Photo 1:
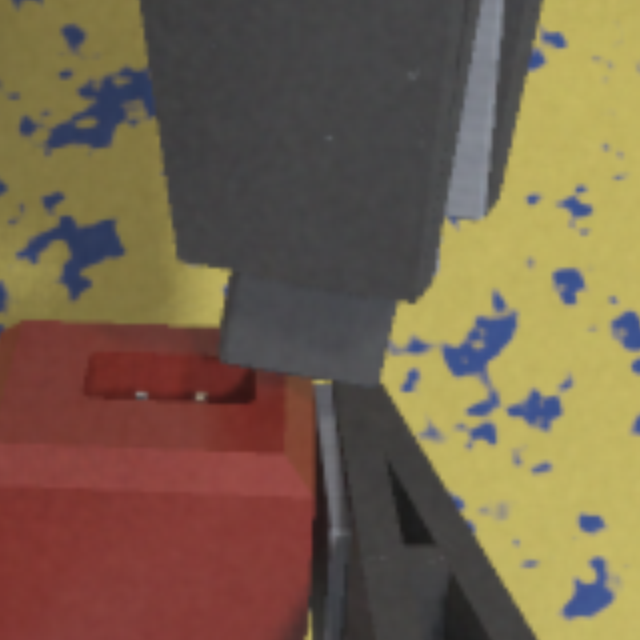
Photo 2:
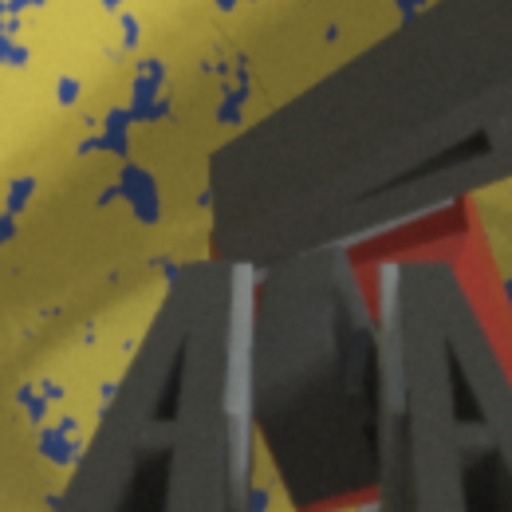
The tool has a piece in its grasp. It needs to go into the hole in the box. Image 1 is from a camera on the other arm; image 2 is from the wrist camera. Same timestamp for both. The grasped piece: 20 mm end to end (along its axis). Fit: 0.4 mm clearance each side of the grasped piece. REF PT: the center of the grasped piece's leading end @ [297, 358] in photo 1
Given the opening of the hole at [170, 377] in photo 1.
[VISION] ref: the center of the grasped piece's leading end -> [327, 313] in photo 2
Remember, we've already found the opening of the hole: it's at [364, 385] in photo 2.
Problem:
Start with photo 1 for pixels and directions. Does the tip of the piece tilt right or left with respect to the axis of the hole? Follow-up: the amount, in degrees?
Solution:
8.6° left
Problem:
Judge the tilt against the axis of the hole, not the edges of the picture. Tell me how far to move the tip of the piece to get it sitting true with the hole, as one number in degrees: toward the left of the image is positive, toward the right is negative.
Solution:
-8.6°
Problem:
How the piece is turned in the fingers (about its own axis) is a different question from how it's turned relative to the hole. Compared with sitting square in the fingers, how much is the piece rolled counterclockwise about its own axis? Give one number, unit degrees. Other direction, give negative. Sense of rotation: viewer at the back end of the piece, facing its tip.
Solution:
20.6
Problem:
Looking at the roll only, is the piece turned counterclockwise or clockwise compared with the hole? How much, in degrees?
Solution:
1.3° counterclockwise
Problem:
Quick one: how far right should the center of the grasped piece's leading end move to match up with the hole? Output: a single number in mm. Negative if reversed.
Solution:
-8.9
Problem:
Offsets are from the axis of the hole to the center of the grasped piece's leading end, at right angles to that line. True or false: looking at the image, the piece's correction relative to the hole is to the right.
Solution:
False
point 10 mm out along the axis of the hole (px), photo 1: [172, 247]
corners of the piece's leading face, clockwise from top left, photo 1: [218, 326], [374, 352], [379, 391], [217, 365]
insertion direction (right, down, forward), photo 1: [-0.02, 0.87, 0.50]
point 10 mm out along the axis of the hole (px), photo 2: [369, 453]
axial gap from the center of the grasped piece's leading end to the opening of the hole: 1.7 mm
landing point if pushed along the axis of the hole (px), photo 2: [326, 302]
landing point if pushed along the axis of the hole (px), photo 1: [296, 379]
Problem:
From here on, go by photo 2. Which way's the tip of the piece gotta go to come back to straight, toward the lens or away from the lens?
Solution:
Toward
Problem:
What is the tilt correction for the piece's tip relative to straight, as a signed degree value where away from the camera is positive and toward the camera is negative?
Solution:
-7.5°
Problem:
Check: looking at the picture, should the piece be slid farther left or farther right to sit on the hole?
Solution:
Farther right
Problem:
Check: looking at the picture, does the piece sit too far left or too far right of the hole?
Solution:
Too far left
